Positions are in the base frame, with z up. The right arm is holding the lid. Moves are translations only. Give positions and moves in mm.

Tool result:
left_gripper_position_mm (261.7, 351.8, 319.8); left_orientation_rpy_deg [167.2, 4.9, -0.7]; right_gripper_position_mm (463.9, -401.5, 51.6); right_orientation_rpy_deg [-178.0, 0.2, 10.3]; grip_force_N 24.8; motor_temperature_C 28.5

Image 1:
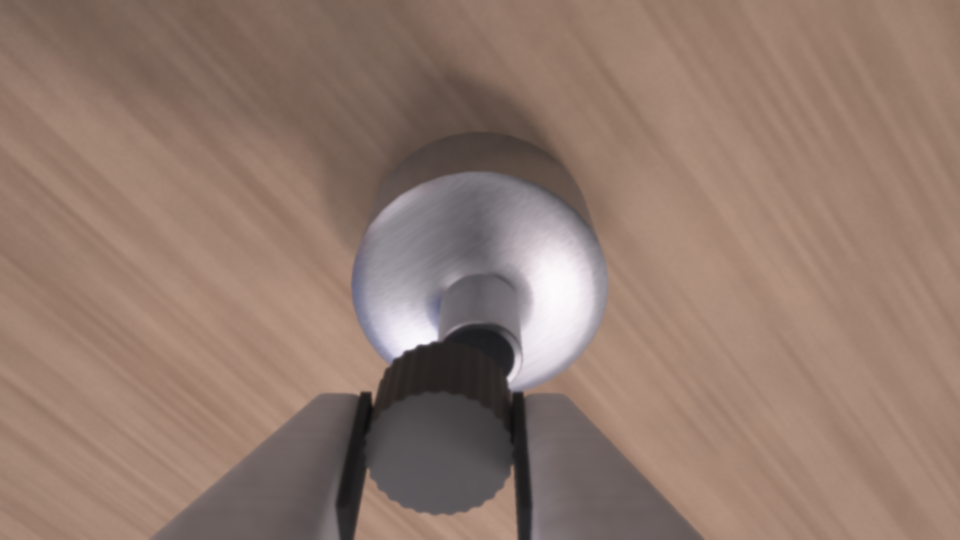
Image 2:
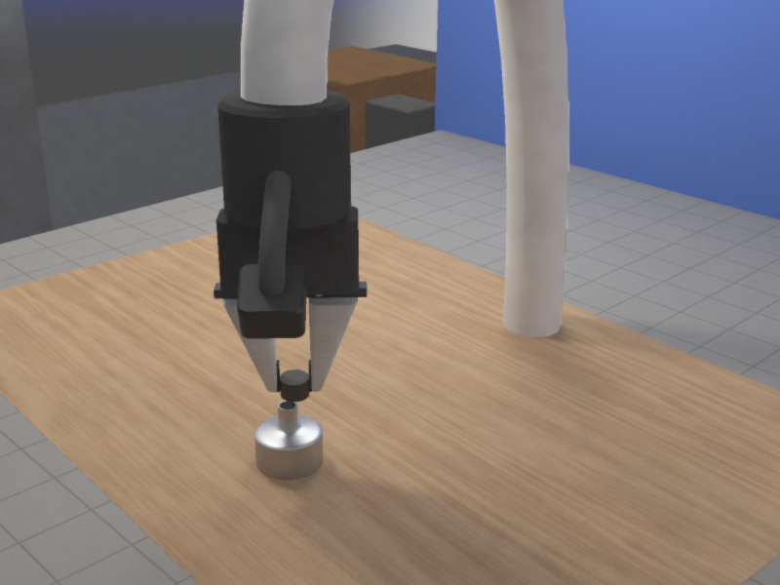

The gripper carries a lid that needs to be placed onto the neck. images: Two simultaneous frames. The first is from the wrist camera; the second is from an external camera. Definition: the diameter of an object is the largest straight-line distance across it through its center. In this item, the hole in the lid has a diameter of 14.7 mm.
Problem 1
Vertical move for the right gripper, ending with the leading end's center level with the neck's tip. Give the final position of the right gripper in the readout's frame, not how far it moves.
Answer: (463.9, -401.5, 45.0)
